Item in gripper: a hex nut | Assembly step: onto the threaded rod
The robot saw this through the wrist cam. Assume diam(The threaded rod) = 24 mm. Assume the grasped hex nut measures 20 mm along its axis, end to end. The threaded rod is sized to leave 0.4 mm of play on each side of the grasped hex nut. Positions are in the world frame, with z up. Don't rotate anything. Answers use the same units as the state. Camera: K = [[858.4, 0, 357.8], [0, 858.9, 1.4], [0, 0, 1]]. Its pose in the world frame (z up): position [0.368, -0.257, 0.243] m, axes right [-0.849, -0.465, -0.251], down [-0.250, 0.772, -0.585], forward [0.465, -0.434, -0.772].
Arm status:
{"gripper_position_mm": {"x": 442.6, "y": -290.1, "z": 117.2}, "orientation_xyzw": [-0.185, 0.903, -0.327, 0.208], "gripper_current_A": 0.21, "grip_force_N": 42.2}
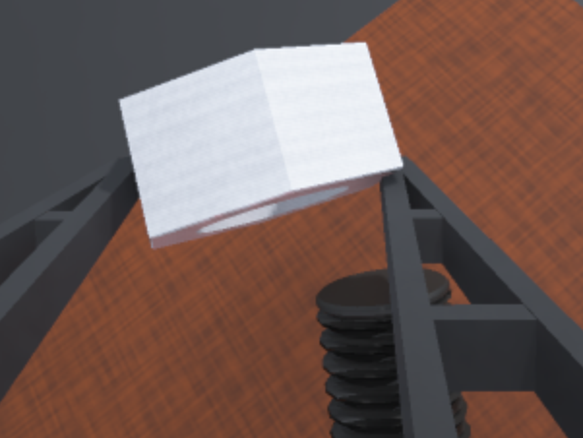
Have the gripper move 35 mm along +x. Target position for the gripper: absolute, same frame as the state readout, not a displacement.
{"x": 477.6, "y": -290.1, "z": 117.2}
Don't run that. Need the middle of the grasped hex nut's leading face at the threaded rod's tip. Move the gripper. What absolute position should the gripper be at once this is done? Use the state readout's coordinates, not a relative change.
{"x": 429.0, "y": -290.9, "z": 95.5}
